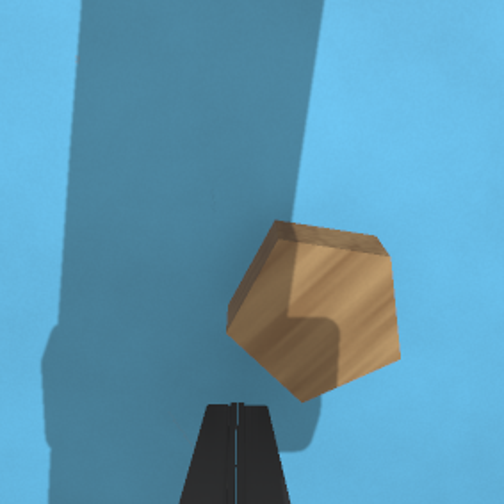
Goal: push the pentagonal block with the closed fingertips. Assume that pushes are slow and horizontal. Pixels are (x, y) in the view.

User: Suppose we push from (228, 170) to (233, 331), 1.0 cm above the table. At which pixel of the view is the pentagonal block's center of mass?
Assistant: (315, 305)

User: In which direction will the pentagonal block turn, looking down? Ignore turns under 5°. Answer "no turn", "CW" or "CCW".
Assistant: CCW
